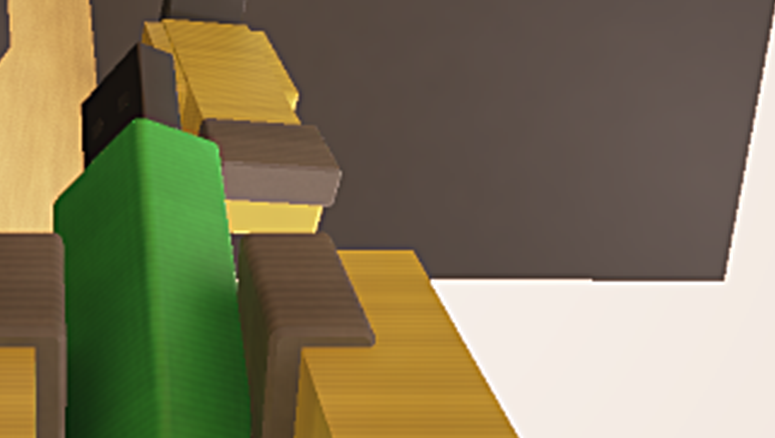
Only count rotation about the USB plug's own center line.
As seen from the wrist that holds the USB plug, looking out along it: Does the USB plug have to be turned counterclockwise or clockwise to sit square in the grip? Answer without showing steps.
counterclockwise

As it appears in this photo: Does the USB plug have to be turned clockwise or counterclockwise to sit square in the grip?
counterclockwise

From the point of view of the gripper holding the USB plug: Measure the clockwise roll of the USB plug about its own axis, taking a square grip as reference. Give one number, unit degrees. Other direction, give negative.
29
